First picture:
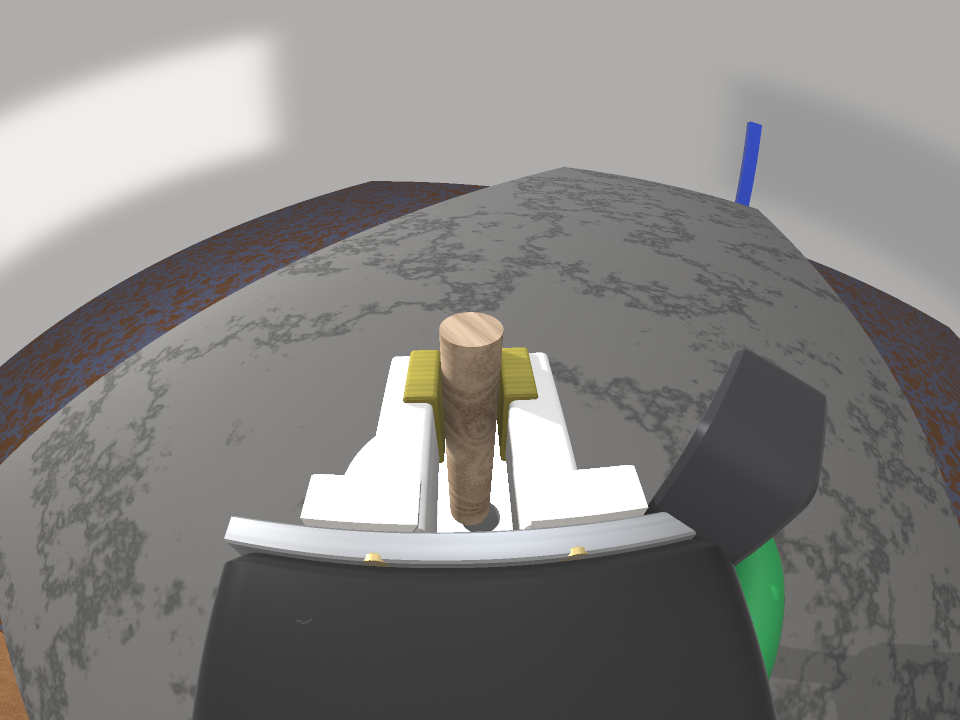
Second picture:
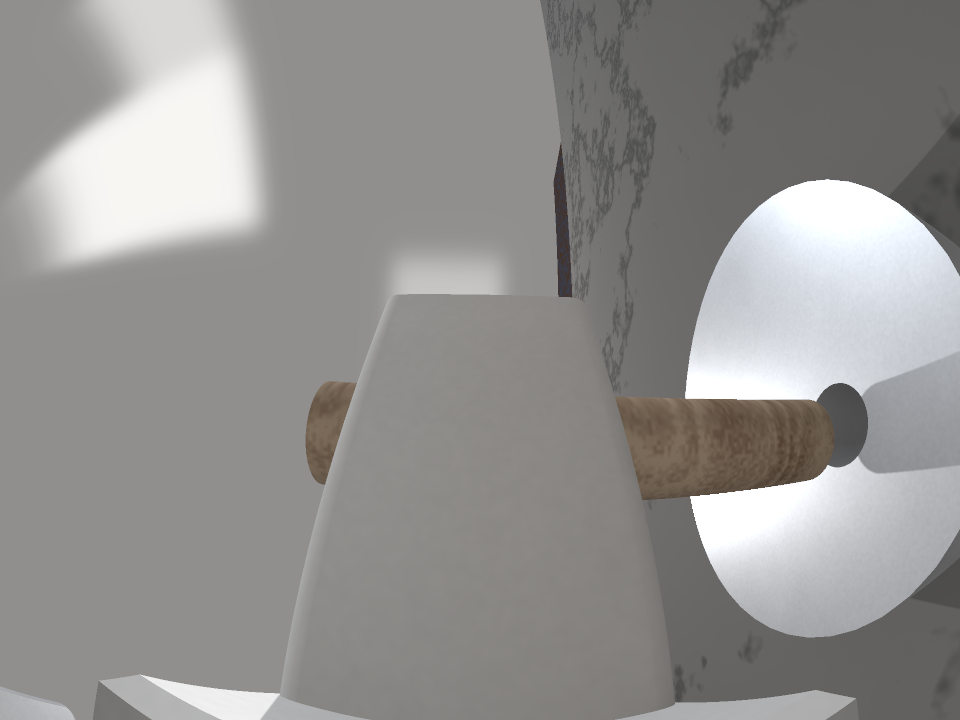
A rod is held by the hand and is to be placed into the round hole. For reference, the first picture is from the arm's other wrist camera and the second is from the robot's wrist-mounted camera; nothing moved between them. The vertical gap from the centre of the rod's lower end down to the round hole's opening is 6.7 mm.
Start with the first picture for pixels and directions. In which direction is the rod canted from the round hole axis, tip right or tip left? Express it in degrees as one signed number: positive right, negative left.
-1

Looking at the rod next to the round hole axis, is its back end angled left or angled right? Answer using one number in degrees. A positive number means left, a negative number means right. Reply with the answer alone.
-1
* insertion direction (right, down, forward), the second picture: [1.00, 0.05, -0.05]
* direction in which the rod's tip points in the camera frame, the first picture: [-0.02, 0.79, 0.61]
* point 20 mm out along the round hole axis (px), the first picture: (480, 489)
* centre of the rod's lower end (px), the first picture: (469, 508)
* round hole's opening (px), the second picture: (837, 425)
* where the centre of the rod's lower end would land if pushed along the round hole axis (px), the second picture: (825, 438)

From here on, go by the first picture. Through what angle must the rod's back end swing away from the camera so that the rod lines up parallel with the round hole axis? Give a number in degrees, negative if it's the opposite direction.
+2

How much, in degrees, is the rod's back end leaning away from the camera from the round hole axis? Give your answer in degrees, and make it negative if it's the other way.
-2
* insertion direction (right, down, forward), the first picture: [0.00, 0.81, 0.59]
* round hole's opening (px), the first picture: (480, 516)
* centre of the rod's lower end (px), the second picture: (805, 440)
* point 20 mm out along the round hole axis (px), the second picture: (768, 428)
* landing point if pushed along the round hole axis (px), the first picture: (470, 516)
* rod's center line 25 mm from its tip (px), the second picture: (705, 446)

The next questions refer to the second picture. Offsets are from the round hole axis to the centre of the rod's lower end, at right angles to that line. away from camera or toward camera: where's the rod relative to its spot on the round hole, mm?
away from camera, 3 mm

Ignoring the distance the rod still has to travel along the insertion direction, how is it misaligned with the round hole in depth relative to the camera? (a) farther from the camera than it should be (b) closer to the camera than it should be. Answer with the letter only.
a
